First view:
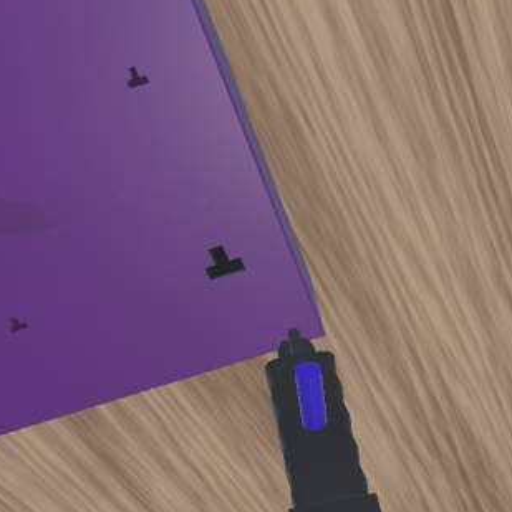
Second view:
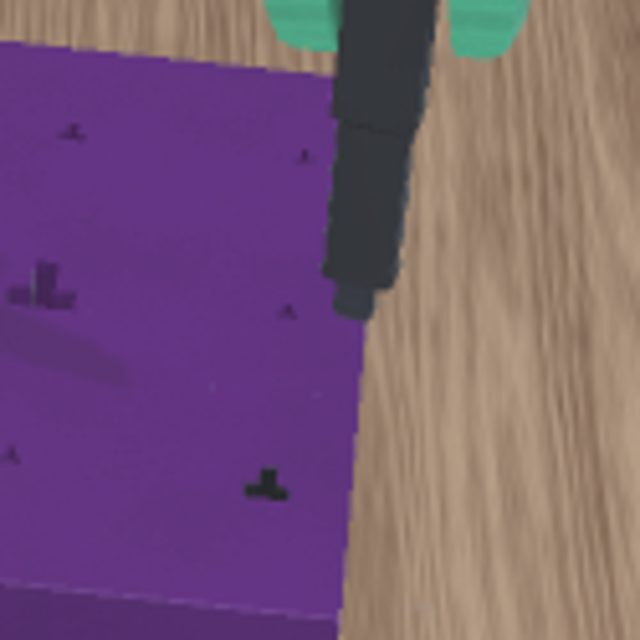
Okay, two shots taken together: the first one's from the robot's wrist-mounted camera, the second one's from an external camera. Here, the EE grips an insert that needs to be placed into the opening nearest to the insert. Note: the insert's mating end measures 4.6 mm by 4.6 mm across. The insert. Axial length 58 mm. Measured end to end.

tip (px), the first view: (293, 336)
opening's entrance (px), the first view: (221, 261)
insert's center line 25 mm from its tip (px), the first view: (328, 491)
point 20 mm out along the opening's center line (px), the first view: (240, 360)
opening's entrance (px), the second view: (267, 482)
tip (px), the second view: (356, 311)
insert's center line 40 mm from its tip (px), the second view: (387, 27)
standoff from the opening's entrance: 23.4 mm
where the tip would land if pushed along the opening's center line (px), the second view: (339, 462)
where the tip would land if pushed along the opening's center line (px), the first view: (266, 219)
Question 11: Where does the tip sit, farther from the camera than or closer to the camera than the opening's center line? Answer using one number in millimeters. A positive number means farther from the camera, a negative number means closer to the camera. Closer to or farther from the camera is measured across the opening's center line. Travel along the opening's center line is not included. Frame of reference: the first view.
-5.9
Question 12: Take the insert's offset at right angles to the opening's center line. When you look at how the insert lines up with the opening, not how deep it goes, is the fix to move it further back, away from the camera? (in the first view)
Yes
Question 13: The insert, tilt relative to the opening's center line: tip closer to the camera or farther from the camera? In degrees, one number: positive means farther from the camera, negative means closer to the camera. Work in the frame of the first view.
0
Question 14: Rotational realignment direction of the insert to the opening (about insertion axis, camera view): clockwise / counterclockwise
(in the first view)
counterclockwise
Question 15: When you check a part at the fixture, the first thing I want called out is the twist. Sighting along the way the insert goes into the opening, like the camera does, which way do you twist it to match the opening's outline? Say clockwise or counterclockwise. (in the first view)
counterclockwise
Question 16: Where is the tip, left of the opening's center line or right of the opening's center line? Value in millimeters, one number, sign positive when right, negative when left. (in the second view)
8.0
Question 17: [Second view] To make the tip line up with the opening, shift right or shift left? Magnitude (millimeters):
left, 8.0 mm
